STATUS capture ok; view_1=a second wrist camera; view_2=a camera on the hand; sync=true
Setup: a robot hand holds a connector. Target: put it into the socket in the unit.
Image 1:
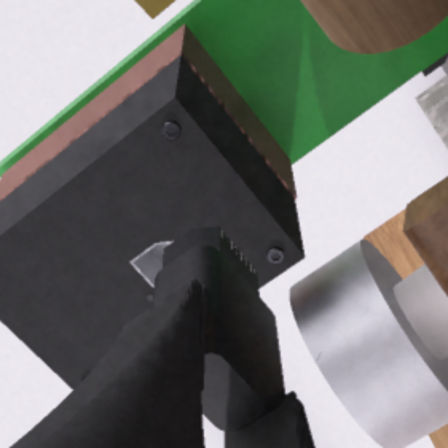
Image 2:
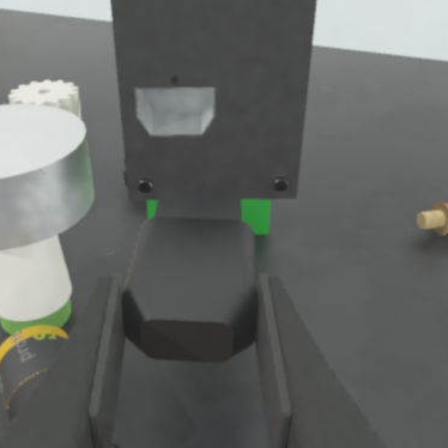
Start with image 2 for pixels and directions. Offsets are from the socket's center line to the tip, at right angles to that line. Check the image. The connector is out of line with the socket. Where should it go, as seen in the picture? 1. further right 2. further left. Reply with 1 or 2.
2

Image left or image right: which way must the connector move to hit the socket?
Image left

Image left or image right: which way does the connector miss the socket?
Image right

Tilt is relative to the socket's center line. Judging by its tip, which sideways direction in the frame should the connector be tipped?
Left

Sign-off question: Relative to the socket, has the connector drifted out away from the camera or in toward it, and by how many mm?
Out away from the camera, 17.0 mm

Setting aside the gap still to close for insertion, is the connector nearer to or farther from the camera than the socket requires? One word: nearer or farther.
farther

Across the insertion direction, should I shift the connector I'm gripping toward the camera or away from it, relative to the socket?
I should shift it toward the camera.
